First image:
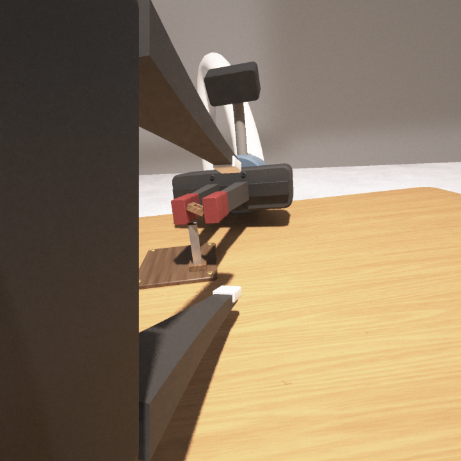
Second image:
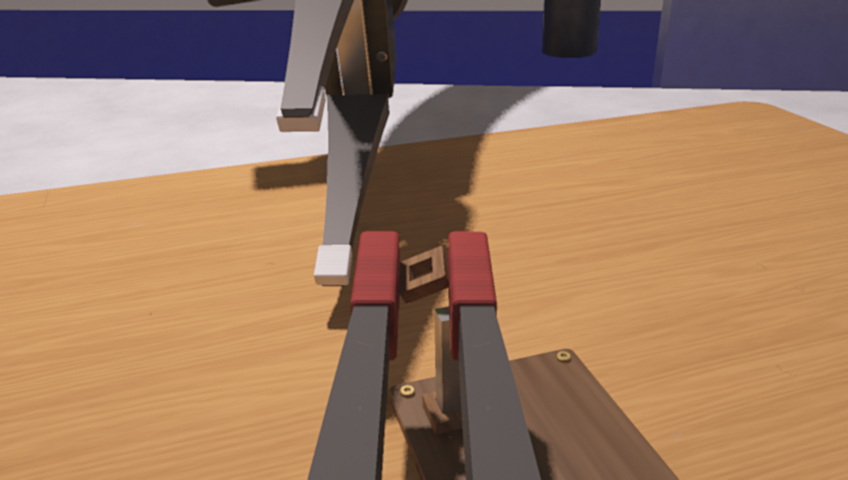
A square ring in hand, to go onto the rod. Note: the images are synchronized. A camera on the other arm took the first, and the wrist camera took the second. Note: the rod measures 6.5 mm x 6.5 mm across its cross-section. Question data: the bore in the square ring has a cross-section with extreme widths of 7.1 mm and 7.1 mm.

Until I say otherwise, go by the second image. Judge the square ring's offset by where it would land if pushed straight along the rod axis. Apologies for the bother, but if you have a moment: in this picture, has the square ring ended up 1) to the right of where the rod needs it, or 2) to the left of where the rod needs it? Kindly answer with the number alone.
2
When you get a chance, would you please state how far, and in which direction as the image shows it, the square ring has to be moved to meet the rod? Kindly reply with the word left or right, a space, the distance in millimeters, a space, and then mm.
right 5.7 mm
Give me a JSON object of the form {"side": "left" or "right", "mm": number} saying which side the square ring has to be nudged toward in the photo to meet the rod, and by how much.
{"side": "right", "mm": 5.7}
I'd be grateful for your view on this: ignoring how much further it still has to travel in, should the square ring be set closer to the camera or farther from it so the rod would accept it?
closer
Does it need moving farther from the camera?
No.
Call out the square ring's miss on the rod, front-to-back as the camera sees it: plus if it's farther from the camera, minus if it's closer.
+1.5 mm
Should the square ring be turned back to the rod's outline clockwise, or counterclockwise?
counterclockwise
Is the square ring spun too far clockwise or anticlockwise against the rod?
clockwise
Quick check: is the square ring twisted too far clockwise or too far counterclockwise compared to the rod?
clockwise
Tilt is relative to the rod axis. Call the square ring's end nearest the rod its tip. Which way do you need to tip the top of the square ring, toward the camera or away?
away
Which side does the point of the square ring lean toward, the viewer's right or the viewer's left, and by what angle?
The viewer's right, 24°
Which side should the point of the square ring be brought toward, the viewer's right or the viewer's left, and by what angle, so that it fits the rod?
The viewer's left, 24°
